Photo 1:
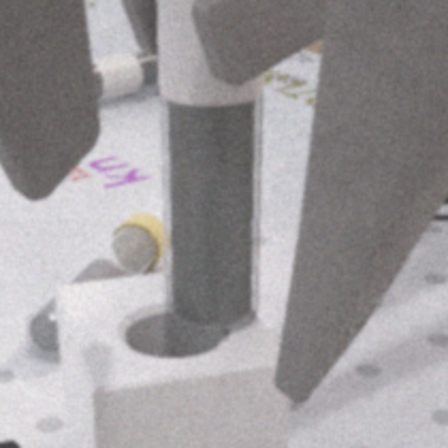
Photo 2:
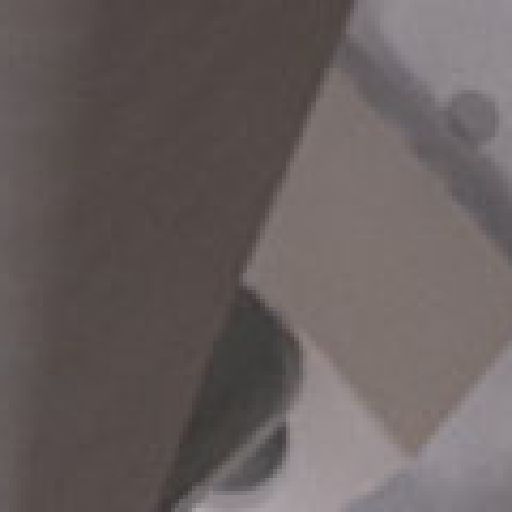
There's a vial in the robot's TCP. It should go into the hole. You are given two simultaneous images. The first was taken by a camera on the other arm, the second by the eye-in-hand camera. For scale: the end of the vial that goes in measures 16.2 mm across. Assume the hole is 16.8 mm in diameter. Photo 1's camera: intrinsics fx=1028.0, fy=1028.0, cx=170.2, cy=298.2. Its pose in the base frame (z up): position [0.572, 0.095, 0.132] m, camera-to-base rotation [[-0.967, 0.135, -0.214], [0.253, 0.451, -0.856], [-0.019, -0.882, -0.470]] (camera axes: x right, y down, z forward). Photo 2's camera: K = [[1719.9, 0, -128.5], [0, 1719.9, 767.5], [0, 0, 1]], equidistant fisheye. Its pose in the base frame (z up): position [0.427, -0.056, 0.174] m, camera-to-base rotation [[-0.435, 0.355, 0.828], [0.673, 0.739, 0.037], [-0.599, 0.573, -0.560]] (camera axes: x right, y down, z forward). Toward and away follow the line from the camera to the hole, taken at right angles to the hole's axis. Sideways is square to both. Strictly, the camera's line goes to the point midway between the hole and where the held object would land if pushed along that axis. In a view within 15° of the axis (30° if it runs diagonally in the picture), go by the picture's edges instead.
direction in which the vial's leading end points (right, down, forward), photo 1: [0.02, 0.88, 0.47]
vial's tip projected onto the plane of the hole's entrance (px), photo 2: (227,354)
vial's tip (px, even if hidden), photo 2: (226,354)
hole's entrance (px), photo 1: (173,328)
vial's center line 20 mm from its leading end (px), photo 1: (211,206)
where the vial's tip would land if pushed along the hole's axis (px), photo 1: (212,313)
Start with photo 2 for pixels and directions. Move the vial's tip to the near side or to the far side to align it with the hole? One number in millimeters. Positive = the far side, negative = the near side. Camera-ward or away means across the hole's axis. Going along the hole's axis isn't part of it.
7.9
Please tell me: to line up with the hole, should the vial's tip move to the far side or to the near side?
far side
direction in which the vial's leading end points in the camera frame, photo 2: [0.60, -0.57, 0.56]
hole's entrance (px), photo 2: (204,423)
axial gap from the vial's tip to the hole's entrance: 0.2 mm
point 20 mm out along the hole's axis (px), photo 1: (171,221)
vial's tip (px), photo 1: (212,312)
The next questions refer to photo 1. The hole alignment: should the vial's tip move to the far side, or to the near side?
near side
